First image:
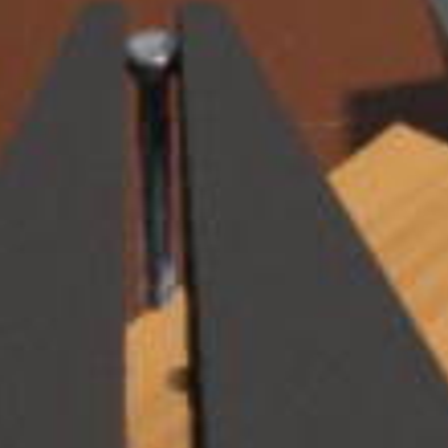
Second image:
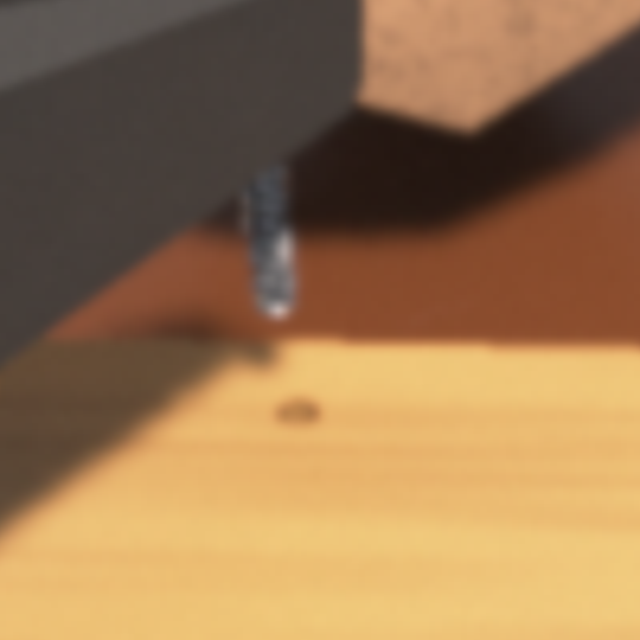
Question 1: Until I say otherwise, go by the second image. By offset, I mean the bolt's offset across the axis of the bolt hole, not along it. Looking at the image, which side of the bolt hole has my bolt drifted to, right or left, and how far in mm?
Left, 1 mm
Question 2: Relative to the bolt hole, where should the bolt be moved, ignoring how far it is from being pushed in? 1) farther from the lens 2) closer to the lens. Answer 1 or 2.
2
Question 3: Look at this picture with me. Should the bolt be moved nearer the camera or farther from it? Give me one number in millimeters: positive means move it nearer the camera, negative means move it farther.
+2 mm
